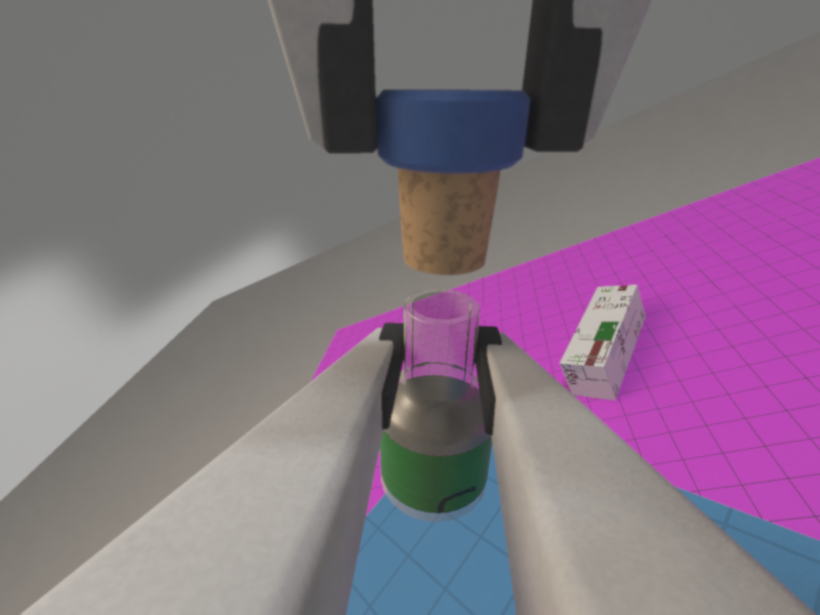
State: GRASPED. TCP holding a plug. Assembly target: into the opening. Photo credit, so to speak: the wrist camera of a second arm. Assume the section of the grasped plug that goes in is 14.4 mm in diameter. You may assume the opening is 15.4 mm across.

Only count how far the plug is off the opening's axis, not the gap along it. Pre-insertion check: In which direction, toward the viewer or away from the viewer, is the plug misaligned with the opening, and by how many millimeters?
Toward the viewer, 33.4 mm
